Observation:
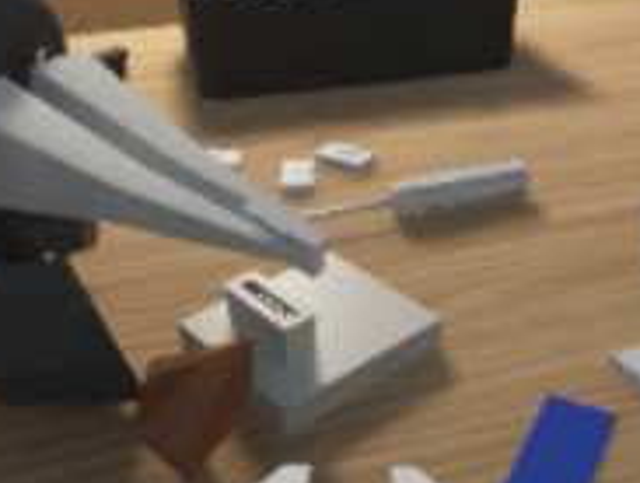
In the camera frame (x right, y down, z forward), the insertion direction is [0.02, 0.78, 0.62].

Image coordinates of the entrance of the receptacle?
(268, 298)
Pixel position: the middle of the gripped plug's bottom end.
(286, 256)
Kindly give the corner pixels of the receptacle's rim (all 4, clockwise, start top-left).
(237, 284), (251, 278), (301, 312), (286, 319)
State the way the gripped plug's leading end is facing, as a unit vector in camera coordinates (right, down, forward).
[-0.02, 0.63, 0.78]
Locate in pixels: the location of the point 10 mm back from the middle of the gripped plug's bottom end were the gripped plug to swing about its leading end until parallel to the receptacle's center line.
(284, 229)
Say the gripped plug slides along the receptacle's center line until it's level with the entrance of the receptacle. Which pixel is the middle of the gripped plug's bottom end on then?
(289, 293)
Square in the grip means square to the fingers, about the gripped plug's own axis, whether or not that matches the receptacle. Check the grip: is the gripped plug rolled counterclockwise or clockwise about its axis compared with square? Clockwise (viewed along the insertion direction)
clockwise
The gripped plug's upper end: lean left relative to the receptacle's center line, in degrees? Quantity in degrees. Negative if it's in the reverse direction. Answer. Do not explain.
-1
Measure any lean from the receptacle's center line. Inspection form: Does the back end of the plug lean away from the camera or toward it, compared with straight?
The back end leans 13° toward the camera.
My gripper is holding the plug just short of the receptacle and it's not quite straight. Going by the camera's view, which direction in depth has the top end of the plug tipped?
Toward the camera
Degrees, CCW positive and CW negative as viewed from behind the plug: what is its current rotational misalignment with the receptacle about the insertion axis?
12°
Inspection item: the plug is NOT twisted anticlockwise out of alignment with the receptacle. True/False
False
